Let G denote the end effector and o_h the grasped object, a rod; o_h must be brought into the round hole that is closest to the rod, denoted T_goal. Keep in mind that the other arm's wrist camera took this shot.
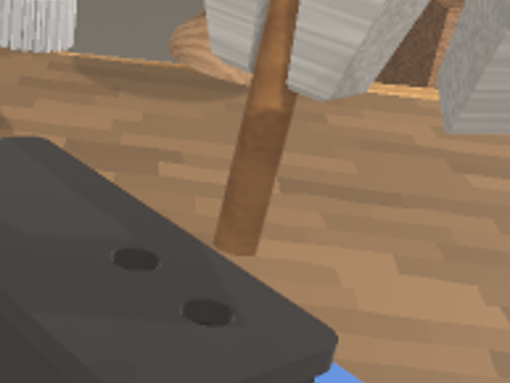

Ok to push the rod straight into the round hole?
No. Swing the rod's top 3° left, pivoting on its bottom. Move the rod 2.3 mm left and 2.1 mm farther from the camera. Then push it straight in.
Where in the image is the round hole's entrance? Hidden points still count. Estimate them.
(207, 311)
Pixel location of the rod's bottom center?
(235, 245)
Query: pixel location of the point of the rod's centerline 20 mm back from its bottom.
(268, 112)
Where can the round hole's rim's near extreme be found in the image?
(204, 324)
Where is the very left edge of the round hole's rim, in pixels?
(181, 306)
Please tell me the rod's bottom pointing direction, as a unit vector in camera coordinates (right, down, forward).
[-0.16, 0.85, 0.50]
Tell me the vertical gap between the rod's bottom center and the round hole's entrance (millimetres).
12.6
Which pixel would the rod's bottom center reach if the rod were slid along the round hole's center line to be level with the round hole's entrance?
(221, 320)
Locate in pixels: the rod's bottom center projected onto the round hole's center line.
(220, 237)
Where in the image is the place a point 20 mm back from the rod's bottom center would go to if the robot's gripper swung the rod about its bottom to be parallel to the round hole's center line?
(260, 112)
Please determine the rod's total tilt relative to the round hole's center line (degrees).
4
